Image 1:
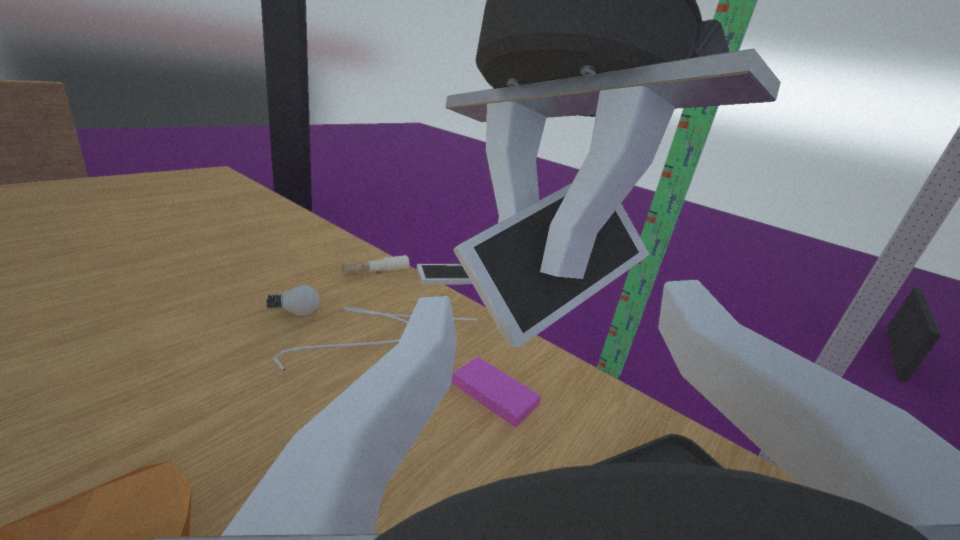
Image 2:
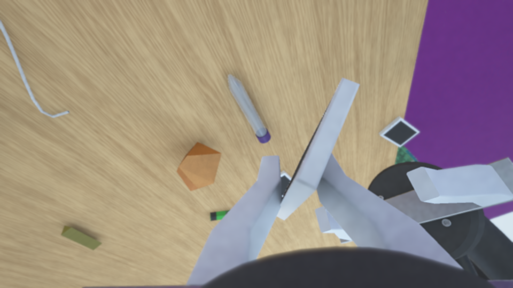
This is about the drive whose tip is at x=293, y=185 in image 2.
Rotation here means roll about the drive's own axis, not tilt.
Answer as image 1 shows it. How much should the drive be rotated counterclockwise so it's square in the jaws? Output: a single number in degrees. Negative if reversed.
-29.0
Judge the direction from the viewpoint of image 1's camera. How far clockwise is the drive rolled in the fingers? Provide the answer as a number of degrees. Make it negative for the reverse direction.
-29.0
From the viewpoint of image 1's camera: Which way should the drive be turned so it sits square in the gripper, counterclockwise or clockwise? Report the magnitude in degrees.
Clockwise, 29.0°
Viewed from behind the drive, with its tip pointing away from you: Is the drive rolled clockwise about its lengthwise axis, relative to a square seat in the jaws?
Yes
